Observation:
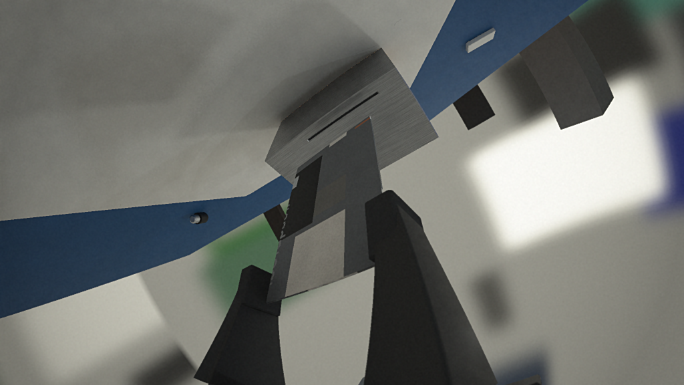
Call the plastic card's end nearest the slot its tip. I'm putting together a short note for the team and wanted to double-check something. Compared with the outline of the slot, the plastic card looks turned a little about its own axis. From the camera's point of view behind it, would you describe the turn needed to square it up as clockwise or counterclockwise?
Clockwise

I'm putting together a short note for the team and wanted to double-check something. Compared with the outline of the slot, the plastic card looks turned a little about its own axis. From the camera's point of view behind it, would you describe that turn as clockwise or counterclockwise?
Counterclockwise

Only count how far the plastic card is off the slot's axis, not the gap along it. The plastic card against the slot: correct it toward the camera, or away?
toward the camera

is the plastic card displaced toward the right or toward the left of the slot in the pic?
toward the left

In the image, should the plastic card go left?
No

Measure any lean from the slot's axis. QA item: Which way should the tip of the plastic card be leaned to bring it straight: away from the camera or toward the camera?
The tip should be leaned 2° toward the camera.
